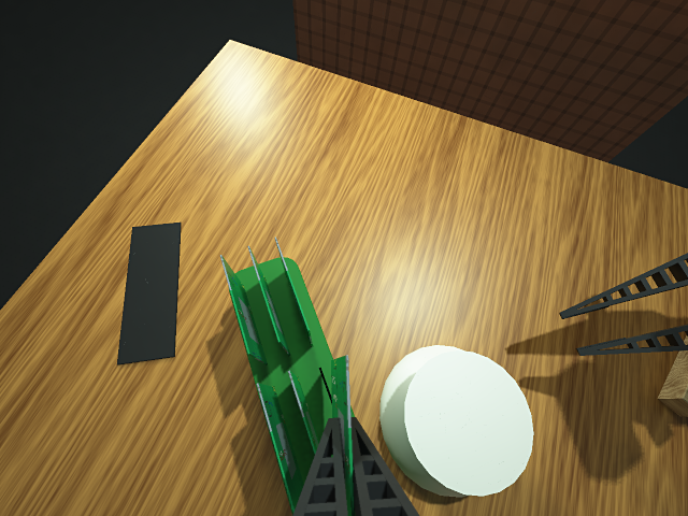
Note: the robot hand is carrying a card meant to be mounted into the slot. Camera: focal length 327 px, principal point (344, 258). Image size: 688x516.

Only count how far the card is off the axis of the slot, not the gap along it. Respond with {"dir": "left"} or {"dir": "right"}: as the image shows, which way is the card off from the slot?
{"dir": "left"}

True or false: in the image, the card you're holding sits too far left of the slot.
True

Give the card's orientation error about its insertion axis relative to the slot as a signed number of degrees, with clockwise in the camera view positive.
20°

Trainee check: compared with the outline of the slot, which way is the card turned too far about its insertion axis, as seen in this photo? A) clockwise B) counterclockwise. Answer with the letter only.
A

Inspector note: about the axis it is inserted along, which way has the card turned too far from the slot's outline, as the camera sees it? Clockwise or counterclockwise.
clockwise

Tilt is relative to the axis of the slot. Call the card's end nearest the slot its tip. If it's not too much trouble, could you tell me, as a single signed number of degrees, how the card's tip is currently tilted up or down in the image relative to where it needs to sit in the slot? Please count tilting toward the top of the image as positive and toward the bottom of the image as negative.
+5°

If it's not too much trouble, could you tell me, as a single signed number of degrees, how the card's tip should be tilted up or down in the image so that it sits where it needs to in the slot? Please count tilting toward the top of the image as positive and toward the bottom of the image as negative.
-5°

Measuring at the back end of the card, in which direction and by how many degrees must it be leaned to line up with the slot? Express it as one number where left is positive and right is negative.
+2°
